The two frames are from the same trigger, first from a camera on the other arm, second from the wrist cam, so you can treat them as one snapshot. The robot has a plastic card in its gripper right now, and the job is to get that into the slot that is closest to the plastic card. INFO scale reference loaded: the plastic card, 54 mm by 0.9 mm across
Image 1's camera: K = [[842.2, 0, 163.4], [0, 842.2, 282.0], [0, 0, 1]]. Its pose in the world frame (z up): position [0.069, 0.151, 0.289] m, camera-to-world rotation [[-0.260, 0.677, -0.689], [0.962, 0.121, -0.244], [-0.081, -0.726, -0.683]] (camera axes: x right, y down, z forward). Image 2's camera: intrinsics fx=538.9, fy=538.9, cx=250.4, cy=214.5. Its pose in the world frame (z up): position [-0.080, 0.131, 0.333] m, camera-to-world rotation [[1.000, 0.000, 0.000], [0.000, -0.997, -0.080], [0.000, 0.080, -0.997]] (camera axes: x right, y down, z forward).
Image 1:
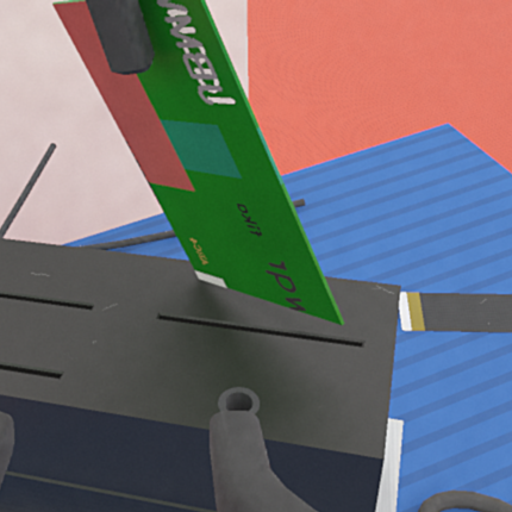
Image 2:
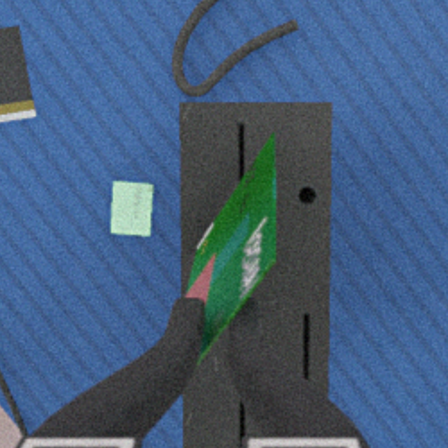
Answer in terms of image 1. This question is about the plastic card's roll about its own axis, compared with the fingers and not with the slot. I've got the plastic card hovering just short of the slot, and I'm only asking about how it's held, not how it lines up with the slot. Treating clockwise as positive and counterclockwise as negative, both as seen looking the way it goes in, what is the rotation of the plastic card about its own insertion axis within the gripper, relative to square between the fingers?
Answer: 32°
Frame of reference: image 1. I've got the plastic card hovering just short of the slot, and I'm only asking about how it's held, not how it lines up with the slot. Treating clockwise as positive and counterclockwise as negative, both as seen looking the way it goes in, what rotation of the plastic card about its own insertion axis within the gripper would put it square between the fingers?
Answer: -32°
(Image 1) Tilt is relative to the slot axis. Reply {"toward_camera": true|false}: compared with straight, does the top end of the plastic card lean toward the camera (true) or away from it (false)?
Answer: {"toward_camera": false}
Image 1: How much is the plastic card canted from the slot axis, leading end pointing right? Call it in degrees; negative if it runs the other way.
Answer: 21
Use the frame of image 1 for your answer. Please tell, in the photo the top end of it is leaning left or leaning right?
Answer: left
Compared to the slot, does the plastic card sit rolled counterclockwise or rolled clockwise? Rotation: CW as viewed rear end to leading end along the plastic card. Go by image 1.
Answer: clockwise
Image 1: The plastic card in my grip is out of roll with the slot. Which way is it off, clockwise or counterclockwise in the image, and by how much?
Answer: Clockwise, by 32°.
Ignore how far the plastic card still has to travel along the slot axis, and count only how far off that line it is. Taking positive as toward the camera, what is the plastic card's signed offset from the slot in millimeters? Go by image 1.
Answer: -2.1 mm
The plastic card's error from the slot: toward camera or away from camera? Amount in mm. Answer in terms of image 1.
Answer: Away from camera, 2.1 mm.
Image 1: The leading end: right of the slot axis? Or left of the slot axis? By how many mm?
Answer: 1.9 mm right
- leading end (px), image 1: x=265, y=299
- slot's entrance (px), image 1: x=257, y=329
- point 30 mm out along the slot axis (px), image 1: x=257, y=244
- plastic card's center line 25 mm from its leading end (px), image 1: x=228, y=224
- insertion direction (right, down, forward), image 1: [0.08, 0.73, 0.68]
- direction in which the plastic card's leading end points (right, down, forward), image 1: [0.42, 0.74, 0.52]
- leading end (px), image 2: x=234, y=192
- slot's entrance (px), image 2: x=241, y=195
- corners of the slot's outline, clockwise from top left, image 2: x=239, y=125, x=243, y=125, x=243, y=263, x=239, y=263
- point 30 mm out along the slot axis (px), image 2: x=239, y=199
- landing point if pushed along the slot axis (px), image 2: x=235, y=191
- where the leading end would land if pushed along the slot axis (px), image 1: x=265, y=323
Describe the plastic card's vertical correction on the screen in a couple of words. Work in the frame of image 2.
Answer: Move it down
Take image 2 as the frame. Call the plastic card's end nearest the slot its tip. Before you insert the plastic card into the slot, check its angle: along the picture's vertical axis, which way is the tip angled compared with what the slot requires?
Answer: Up
